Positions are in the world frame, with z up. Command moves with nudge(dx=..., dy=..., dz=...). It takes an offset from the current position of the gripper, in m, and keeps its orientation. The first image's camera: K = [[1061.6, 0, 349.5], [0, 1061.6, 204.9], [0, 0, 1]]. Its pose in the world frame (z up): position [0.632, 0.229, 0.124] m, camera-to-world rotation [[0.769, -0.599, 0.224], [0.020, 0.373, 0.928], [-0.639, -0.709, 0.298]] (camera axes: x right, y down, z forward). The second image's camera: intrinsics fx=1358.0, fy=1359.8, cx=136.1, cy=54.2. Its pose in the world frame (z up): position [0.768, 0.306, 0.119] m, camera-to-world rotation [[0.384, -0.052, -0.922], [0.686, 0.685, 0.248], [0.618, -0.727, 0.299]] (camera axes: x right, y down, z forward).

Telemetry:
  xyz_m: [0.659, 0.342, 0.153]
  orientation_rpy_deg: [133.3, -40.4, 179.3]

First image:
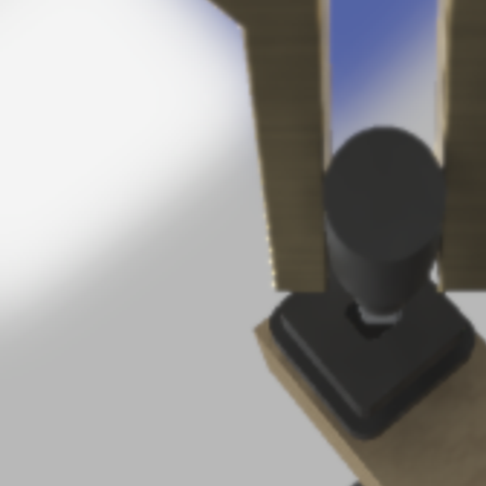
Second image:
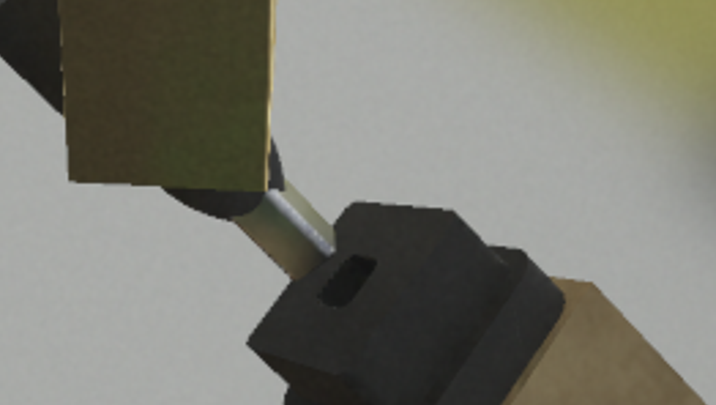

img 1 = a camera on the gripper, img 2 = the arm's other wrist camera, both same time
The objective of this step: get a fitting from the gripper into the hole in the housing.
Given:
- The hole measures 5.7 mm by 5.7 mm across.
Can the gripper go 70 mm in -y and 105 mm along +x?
nudge(dx=0.105, dy=-0.070, dz=0.000)
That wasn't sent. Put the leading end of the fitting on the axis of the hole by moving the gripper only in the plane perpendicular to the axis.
nudge(dx=-0.001, dy=0.000, dz=0.001)
